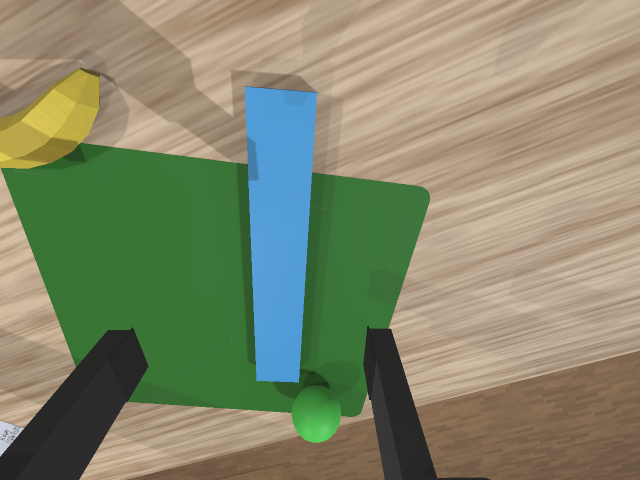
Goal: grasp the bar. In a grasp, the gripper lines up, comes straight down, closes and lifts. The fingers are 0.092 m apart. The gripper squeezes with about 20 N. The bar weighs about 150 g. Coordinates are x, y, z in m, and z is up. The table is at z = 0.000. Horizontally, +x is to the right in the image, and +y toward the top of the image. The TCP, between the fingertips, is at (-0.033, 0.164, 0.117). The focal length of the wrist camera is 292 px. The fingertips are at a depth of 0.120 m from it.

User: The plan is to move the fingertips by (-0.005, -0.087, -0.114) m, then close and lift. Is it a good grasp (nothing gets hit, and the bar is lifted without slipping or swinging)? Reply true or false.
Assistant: true
